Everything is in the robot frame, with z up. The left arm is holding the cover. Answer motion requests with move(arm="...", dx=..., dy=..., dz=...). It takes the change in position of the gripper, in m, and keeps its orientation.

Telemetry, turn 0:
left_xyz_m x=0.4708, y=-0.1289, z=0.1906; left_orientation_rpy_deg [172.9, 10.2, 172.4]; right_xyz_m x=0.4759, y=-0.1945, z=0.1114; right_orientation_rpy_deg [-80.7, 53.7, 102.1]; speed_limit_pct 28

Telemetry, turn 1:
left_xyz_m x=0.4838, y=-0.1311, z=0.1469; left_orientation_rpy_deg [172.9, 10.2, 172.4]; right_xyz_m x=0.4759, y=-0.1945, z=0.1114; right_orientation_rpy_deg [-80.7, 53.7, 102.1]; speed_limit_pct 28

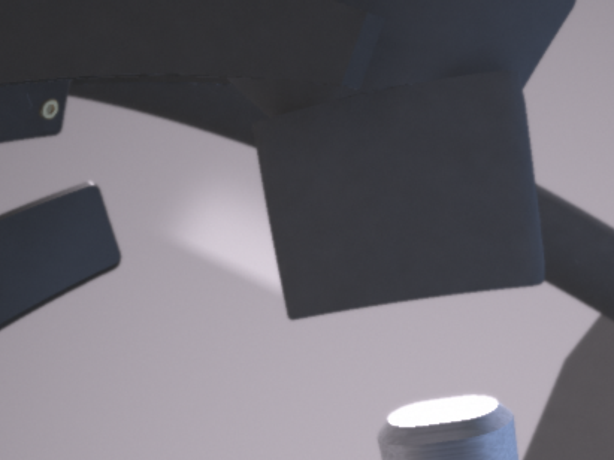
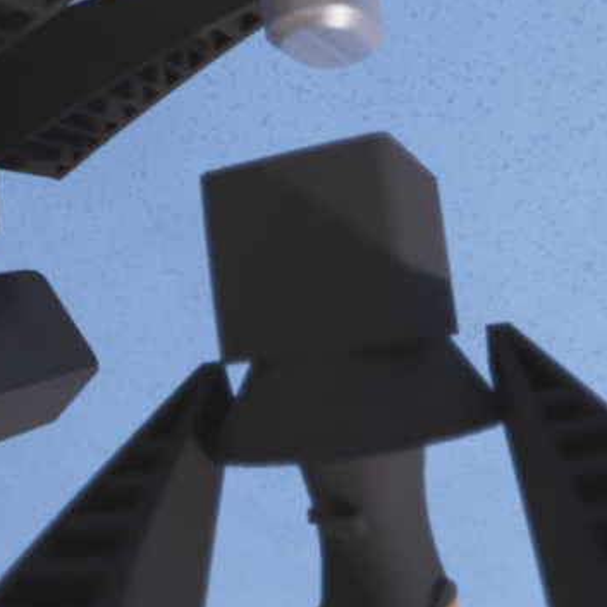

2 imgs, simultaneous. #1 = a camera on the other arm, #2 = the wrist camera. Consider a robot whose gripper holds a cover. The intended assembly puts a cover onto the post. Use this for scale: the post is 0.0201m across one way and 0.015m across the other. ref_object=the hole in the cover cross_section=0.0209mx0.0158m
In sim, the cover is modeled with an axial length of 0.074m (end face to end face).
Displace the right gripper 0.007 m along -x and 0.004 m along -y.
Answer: move(arm="right", dx=-0.0070, dy=-0.0040, dz=0.0000)

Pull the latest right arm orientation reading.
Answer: [-80.7, 53.7, 102.1]
